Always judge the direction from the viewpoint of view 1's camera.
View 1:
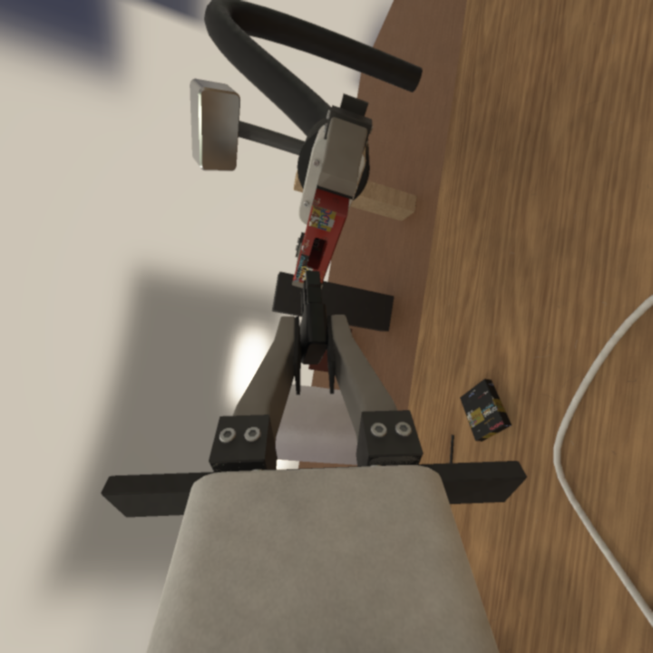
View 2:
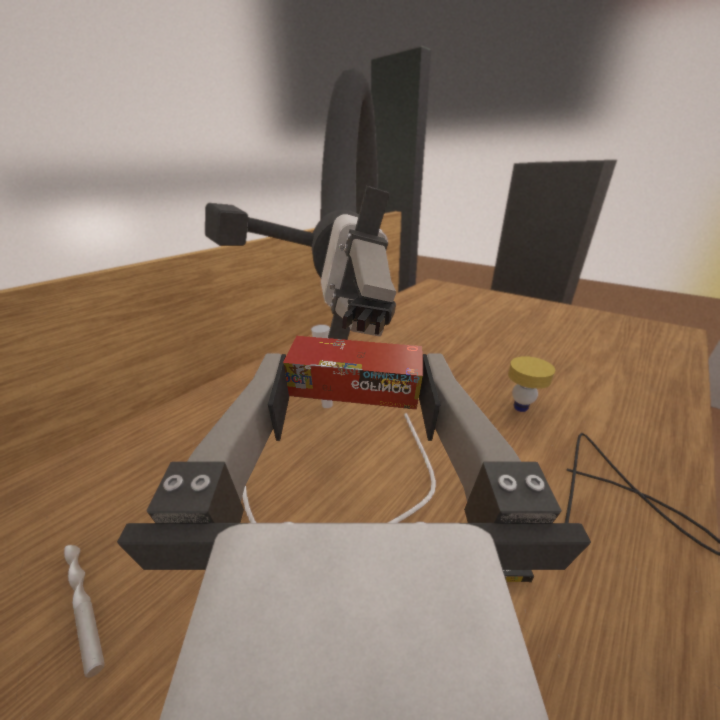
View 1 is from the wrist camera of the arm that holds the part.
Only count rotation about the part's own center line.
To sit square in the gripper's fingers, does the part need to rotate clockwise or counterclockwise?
counterclockwise
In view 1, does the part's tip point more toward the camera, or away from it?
away
